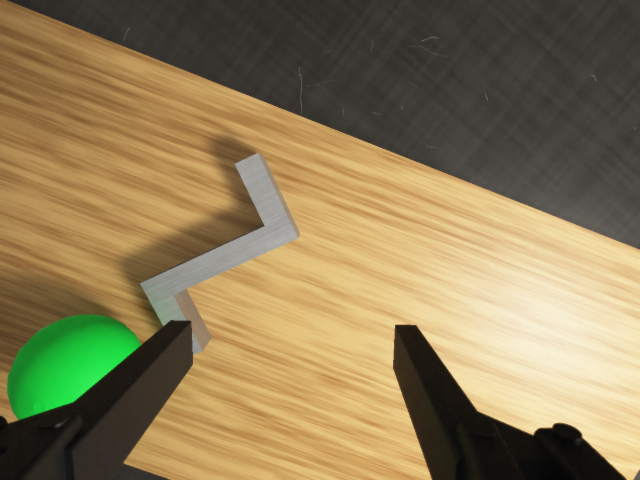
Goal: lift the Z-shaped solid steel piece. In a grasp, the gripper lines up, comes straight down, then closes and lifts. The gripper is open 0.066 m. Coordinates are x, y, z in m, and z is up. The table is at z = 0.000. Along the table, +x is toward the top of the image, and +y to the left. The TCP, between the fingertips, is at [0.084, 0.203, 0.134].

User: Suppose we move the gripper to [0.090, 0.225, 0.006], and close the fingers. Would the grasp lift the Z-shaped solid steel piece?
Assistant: No.
